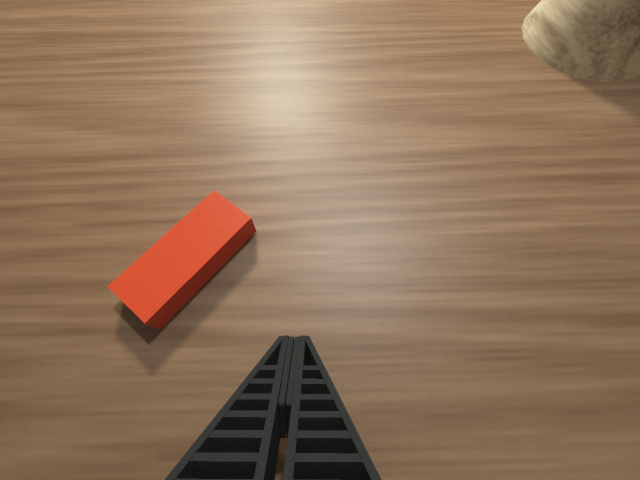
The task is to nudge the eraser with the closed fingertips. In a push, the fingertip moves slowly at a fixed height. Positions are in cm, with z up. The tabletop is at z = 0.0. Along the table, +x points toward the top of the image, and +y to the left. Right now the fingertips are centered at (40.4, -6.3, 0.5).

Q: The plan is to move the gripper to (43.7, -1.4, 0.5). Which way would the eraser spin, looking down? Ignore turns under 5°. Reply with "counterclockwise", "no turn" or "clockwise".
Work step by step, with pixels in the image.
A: The push goes from (294, 350) to (175, 264).
In the image, it goes mostly left.
The center of mass is at (188, 256).
The push's line passes below the center of mass.
Pushing left, below the center of mass, turns it clockwise.
Answer: clockwise

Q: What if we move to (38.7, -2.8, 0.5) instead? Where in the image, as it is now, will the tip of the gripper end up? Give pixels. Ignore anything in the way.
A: (189, 405)

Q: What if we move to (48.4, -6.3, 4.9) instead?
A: (292, 86)
